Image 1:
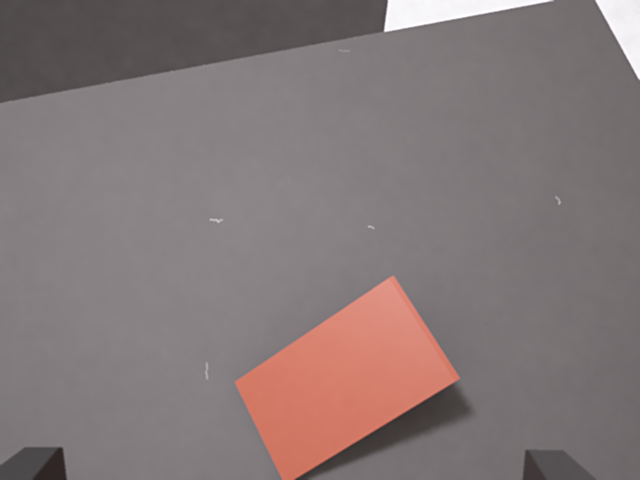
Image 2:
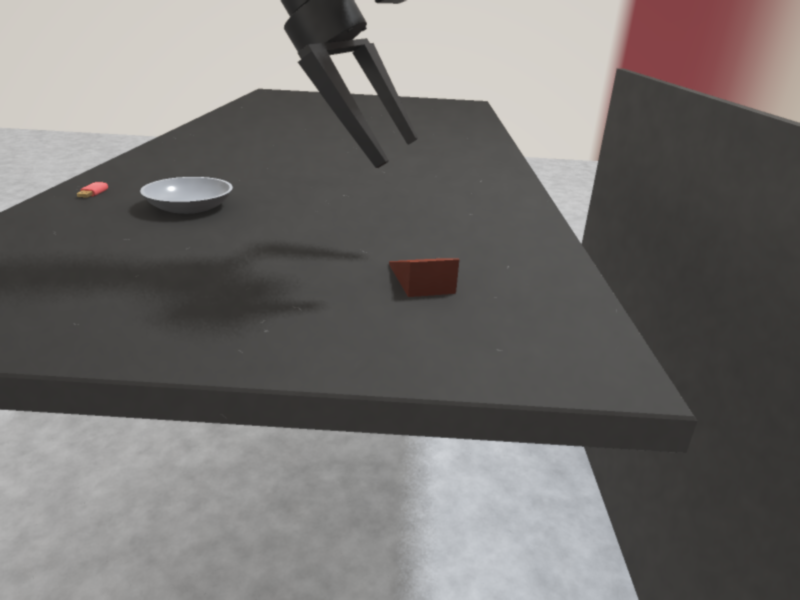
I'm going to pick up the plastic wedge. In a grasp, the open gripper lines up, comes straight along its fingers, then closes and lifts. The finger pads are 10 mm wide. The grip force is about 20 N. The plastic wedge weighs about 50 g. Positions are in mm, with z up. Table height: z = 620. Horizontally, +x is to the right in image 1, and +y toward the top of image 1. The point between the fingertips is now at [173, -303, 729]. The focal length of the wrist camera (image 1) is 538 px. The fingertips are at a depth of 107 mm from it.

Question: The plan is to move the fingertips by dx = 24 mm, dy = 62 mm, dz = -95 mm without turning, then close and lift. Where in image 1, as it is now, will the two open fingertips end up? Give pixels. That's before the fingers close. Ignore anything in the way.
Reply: [257, 296] and [483, 296]

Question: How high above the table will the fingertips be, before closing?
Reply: 14 mm

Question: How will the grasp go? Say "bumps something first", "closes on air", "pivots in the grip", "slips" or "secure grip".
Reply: slips
